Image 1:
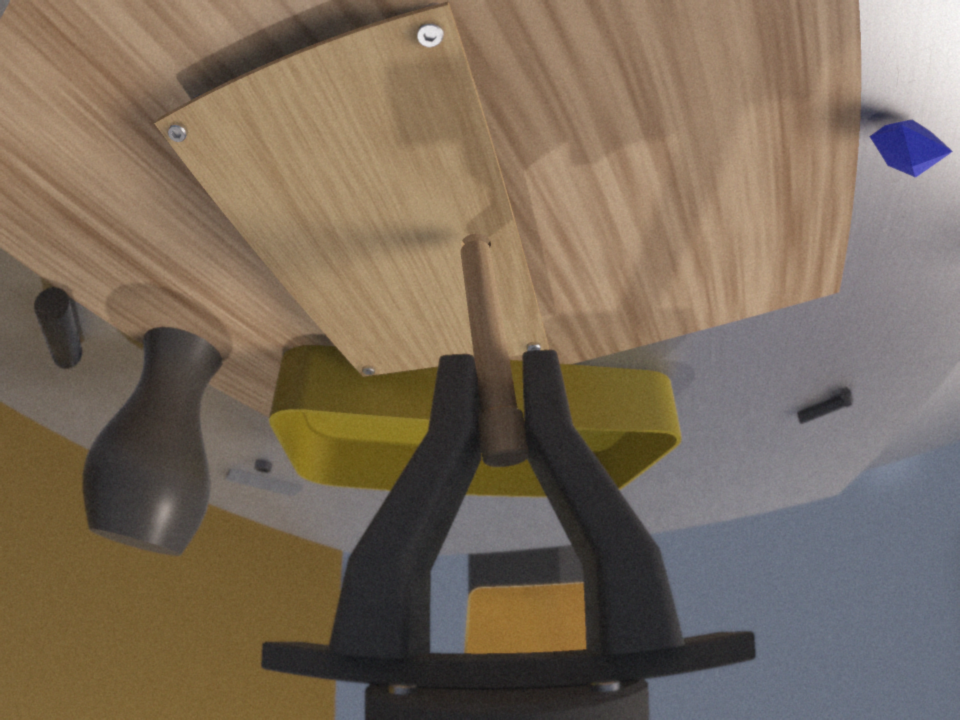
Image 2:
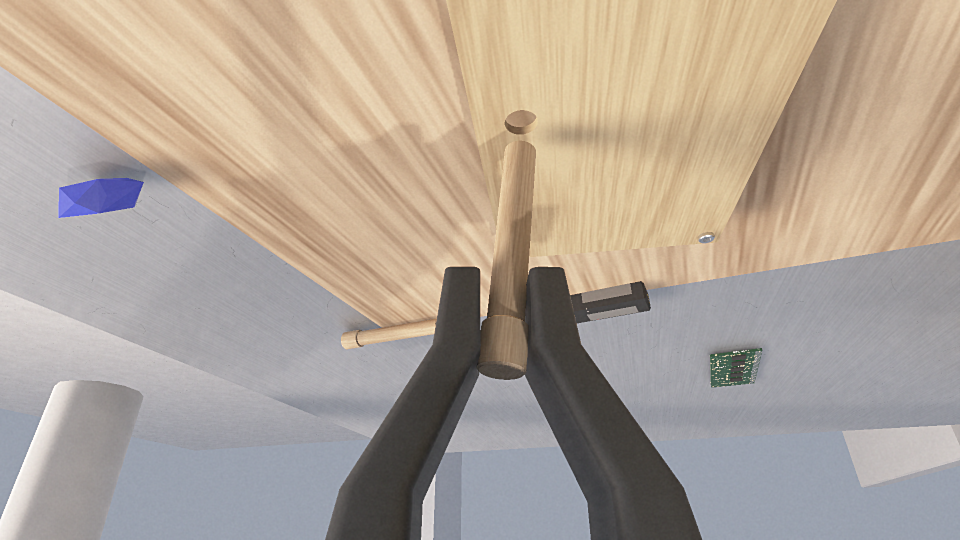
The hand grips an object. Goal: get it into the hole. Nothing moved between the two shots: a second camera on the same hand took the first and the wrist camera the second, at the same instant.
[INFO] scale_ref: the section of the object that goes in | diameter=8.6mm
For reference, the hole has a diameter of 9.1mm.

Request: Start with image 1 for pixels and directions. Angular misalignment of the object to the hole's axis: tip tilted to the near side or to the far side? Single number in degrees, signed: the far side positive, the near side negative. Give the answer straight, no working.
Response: -1
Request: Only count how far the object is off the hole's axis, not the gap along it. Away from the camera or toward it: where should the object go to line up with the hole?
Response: Away from it
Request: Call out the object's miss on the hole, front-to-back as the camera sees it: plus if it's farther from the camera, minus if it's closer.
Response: -4.2 mm
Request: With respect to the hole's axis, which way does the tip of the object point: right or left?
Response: left
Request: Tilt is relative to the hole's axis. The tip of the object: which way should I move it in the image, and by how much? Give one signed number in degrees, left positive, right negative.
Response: -6°
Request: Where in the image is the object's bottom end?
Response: [475, 250]
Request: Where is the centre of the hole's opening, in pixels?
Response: [476, 244]
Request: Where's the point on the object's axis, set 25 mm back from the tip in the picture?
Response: [485, 321]
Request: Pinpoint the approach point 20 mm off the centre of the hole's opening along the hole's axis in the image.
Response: [476, 295]
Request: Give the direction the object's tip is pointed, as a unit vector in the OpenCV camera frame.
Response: [-0.11, -0.85, 0.52]
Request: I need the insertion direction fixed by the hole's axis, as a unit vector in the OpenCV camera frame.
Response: [0.00, -0.85, 0.53]
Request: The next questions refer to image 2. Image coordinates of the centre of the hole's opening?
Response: [521, 122]
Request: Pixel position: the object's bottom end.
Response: [520, 152]
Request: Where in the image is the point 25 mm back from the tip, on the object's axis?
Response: [513, 226]
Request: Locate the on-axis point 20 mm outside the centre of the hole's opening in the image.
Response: [524, 180]
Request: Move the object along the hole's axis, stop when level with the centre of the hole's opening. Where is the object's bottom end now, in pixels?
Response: [519, 133]
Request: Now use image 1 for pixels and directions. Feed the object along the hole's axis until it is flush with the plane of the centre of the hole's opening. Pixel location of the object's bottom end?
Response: [475, 234]
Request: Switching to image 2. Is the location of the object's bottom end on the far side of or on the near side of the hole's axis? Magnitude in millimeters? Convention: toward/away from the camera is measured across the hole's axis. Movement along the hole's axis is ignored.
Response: far side, 4.1 mm
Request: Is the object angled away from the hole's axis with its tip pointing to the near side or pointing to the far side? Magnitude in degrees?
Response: far side, 2°
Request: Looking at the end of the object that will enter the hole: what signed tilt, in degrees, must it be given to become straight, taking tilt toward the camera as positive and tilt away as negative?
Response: 2°
